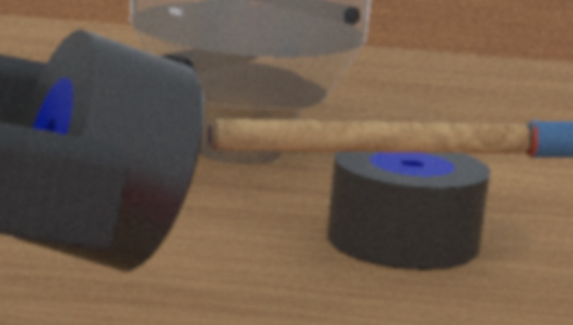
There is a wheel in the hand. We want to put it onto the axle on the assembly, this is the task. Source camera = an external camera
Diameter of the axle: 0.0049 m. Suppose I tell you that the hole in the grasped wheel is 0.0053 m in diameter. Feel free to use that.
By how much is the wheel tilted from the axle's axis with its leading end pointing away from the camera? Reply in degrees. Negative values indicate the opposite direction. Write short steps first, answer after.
If it were straight, the wheel would be seen about 78° from end-on
It's seen about 70° from end-on
Its rear end leans 78 - 70 = 8° towards the camera, so its leading end points away from the camera
Answer: +8
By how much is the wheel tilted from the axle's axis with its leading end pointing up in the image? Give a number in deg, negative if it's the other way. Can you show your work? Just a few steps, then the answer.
Leading end at (157, 170)
10 mm back along its center line: (100, 151)
If it were straight, that would be at (95, 170)
The difference has a component of 18.3 px up in the image
At about 6.42 px/mm, that's 18.3 / 6.42 = 2.9 mm
Its rear end leans asin(2.9 / 10) = 17° that way, so its leading end points down in the image
Answer: -17
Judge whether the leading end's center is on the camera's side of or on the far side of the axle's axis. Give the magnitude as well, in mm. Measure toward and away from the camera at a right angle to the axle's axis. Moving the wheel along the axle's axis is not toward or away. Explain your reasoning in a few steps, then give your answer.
Leading end at (157, 170), axle at (209, 134)
Gap along the axis ≈ 8.1 mm
Pushed straight on, it lands at (207, 171)
Its miss has a component of 2.1 px away from the camera
Scale that way ≈ 1.42 px/mm
Offset = 2.1 / 1.42 = 1.5 mm
Answer: Far side, 1.5 mm
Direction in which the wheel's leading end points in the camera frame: [0.89, 0.25, 0.39]
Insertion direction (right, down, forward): [0.97, -0.02, 0.22]
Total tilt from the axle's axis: 19°
